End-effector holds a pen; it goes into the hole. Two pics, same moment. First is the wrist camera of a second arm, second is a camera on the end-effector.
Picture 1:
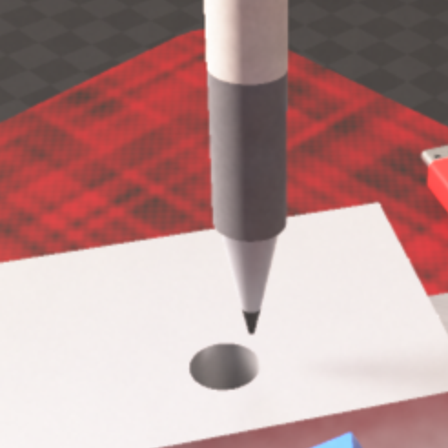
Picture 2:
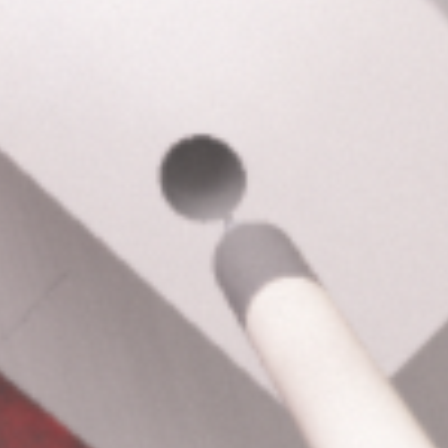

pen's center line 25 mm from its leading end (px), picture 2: (276, 297)
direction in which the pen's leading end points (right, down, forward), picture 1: [-0.05, 0.72, 0.70]
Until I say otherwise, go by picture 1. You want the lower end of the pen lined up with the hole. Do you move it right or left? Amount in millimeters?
4 mm left
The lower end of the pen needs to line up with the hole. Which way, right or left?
left
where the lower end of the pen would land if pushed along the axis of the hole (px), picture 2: (225, 207)
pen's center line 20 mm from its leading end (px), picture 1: (249, 180)
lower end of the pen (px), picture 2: (229, 221)
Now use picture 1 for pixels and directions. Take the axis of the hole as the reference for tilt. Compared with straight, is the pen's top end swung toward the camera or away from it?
The top end is swung away from the camera.
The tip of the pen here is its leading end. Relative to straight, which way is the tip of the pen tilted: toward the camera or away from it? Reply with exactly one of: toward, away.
toward
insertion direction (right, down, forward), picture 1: [-0.02, 0.66, 0.75]
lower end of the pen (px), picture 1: (251, 332)
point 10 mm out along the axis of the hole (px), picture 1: (219, 301)
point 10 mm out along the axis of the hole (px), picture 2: (210, 207)
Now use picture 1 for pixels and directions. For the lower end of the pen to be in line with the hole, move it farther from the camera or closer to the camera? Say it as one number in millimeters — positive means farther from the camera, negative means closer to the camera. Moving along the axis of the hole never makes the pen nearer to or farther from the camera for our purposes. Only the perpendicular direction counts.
0
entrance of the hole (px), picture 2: (202, 179)
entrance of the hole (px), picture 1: (224, 366)
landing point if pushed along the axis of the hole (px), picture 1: (253, 363)
